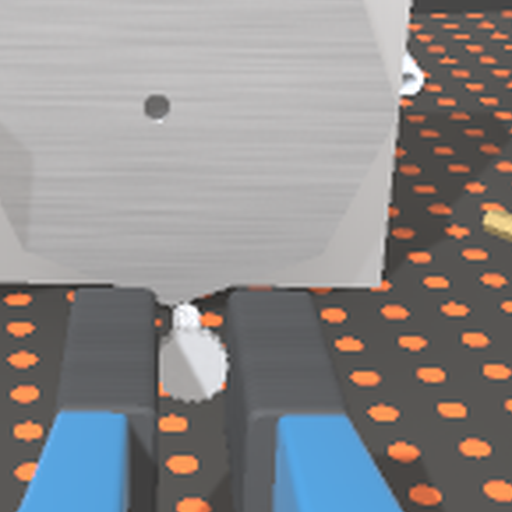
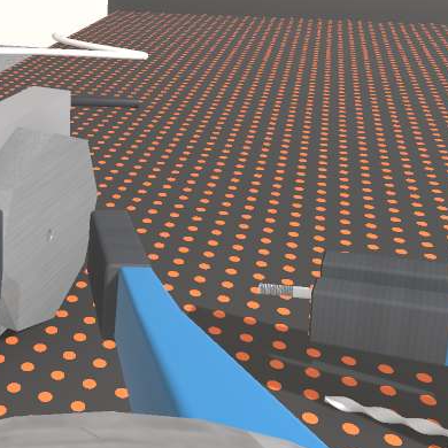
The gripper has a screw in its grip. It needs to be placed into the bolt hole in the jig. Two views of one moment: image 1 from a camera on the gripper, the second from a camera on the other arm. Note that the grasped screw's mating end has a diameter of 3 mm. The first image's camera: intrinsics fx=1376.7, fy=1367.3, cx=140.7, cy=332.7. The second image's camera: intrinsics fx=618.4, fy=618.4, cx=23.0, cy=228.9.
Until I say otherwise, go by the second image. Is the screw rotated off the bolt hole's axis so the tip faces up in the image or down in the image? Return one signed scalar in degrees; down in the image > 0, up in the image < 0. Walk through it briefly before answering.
Tip at (259, 288)
10 mm back along its center line: (299, 292)
If it were straight, that would be at (299, 298)
The difference has a component of 6.2 px up in the image
At about 3.8 px/mm, that's 6.2 / 3.8 = 1.6 mm
Its back end leans asin(1.6 / 10) = 9° that way, so its tip points down in the image
Final answer: 9
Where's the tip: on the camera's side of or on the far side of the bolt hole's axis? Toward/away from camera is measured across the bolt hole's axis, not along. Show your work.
The second image: tip at (259, 288), bolt hole at (49, 235)
The first image: tip at (185, 316), bolt hole at (157, 107)
Let g be the gap along the axis, d the offset away from the second image's camera, and s the offset downward in the second image
s ≈ -0.2 mm
In the second image it looks 58.8 mm out along the axis: 0.9 g + 0.43 d = 58.8
In the first image it looks 3.0 mm across the axis (right is positive): 0.84 d - 0.55 s = 3.0
Solving: g = 63.7 mm, d = 3.4 mm
Final answer: far side
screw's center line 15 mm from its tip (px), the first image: (191, 361)
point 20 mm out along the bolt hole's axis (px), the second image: (108, 250)
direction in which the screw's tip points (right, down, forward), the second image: [-0.84, -0.05, 0.54]
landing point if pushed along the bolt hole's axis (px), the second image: (53, 235)
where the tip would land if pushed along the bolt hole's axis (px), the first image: (177, 118)
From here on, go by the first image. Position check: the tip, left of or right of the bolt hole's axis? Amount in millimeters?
right, 2.9 mm
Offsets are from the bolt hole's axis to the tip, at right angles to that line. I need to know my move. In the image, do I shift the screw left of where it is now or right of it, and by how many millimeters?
Left of it, 2.9 mm
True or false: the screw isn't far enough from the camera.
False
